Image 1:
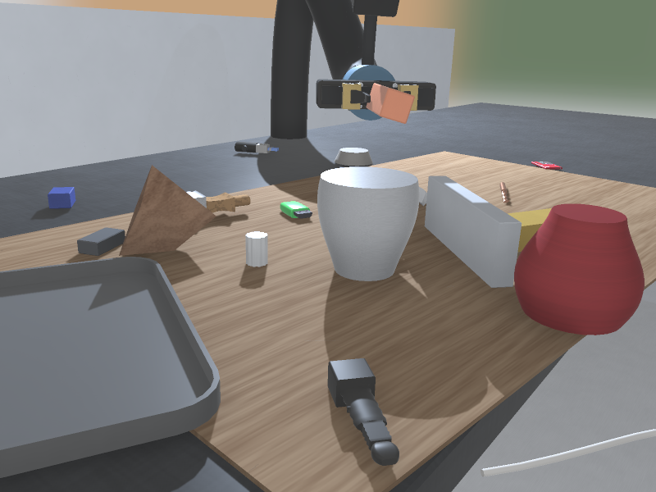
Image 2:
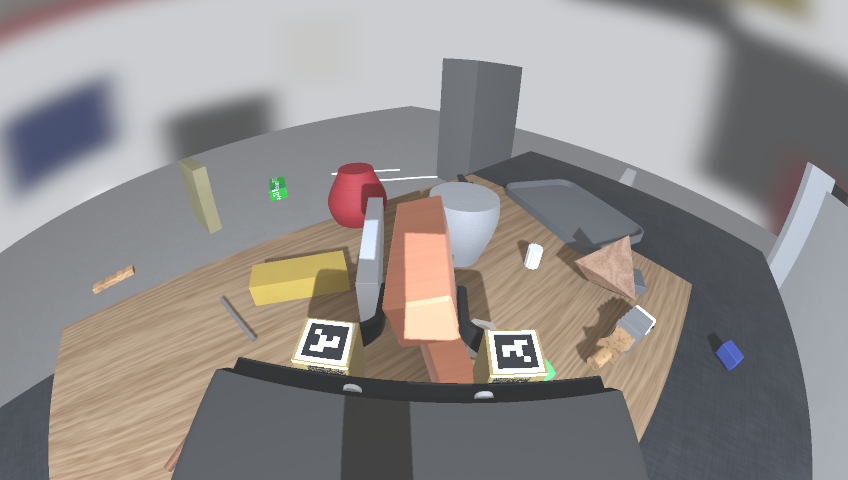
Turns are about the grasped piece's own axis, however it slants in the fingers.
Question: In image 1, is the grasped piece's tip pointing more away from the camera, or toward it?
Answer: toward
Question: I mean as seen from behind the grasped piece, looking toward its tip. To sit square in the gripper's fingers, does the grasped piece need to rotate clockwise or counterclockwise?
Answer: clockwise
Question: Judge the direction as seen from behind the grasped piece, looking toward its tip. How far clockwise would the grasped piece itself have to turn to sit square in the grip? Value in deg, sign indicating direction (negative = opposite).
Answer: 15
